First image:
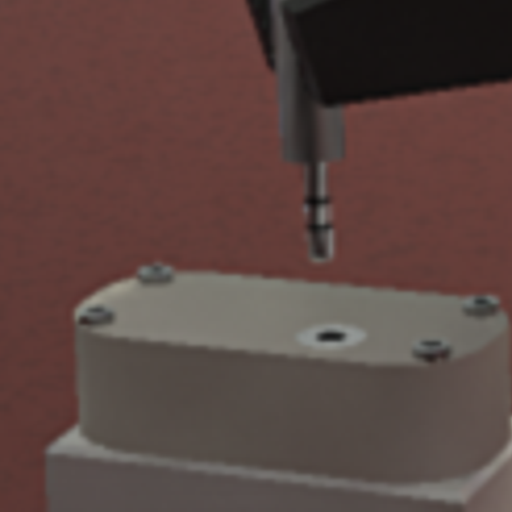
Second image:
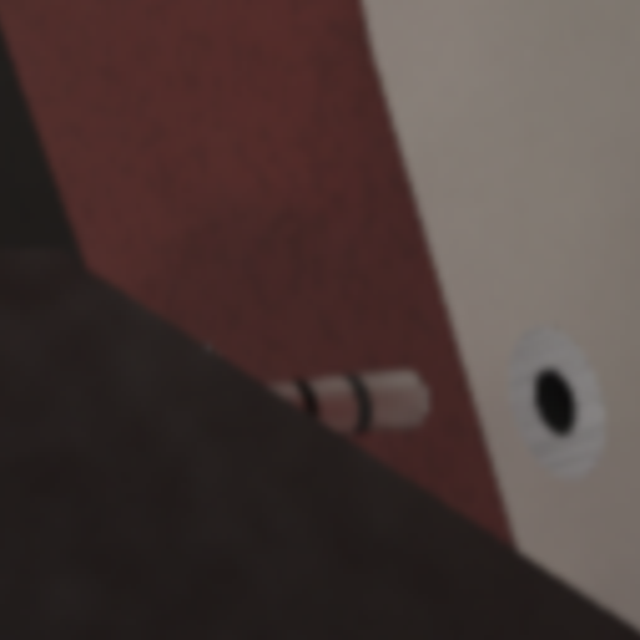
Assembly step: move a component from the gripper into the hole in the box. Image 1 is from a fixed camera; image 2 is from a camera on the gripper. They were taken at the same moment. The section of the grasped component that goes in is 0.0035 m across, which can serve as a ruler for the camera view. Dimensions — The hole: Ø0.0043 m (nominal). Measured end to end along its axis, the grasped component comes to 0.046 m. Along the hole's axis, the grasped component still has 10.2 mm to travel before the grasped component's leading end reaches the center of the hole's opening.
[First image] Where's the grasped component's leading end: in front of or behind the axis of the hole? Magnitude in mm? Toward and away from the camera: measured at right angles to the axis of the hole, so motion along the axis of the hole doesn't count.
Behind, 1.6 mm
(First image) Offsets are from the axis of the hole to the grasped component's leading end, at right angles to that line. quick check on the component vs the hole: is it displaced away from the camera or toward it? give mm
away from the camera, 1.6 mm
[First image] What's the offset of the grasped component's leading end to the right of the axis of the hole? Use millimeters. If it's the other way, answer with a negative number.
-0.8
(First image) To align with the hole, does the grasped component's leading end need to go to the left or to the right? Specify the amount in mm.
Right, 0.8 mm
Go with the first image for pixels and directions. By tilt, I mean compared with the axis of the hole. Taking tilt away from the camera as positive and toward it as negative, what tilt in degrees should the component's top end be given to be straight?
-2°
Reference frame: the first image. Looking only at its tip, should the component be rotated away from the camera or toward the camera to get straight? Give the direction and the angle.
Away from the camera, 2°
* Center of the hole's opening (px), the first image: (330, 336)
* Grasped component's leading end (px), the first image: (321, 259)
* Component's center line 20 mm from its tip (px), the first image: (311, 112)
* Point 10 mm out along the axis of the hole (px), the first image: (327, 264)
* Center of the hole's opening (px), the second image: (555, 402)
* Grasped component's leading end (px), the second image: (416, 397)
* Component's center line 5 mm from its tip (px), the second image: (344, 405)
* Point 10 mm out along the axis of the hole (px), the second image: (416, 424)
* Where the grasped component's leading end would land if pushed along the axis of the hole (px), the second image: (558, 375)
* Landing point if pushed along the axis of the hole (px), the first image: (324, 333)
